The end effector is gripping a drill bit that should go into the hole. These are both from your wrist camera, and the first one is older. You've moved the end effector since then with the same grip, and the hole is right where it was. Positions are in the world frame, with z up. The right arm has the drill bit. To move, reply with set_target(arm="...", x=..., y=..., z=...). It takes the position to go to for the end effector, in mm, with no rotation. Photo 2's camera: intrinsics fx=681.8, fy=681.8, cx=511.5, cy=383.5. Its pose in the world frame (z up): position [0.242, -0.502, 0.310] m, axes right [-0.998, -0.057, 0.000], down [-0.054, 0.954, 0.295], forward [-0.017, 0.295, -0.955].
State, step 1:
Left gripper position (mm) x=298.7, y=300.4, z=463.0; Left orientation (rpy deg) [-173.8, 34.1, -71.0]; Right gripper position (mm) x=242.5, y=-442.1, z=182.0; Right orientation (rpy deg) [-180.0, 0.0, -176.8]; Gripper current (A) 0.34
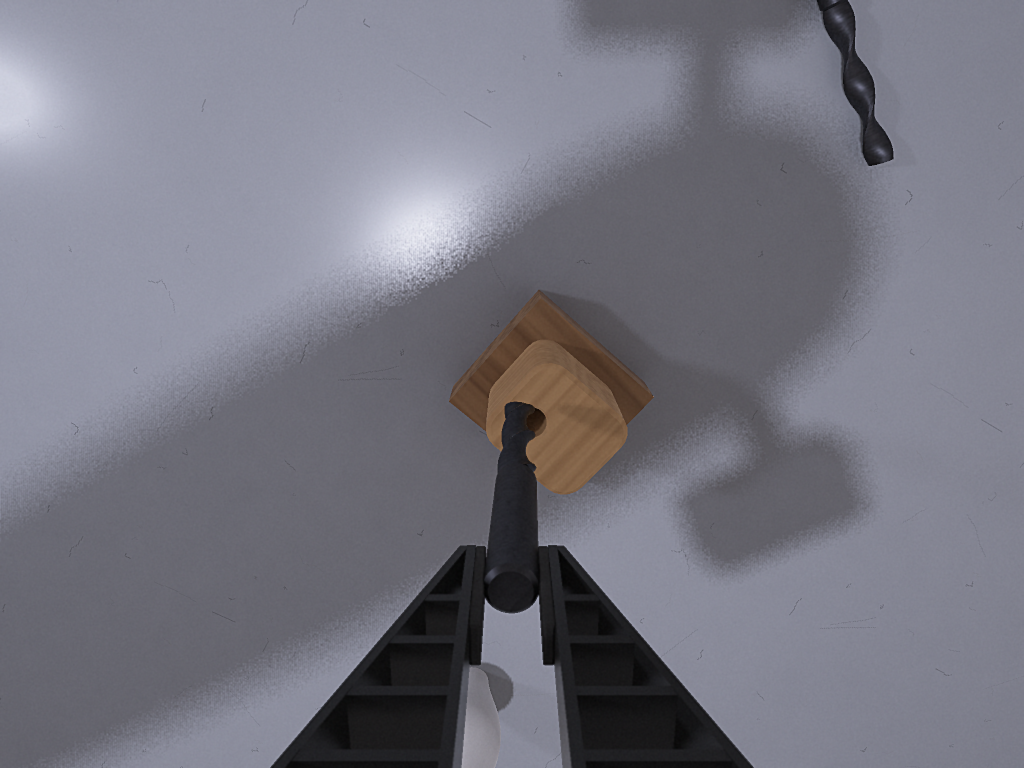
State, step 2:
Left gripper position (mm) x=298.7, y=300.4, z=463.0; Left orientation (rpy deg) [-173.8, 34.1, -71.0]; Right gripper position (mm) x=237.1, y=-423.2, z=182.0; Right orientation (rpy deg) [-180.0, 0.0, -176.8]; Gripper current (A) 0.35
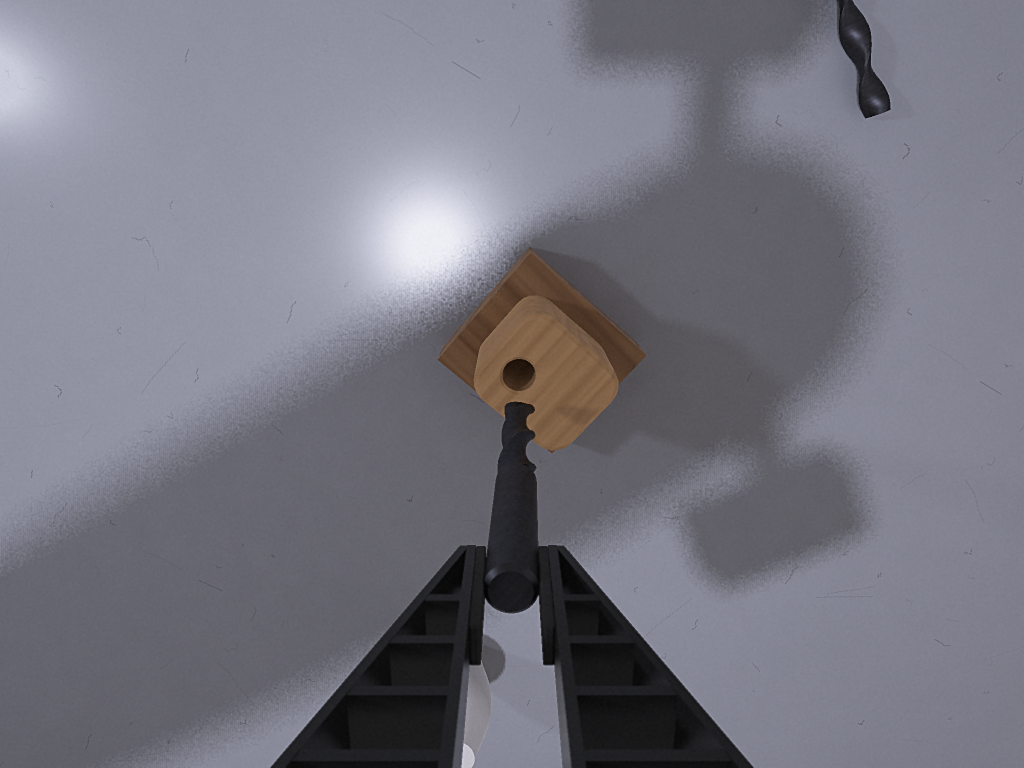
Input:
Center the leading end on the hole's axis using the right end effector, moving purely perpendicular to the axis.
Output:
set_target(arm="right", x=237.7, y=-431.2, z=182.0)
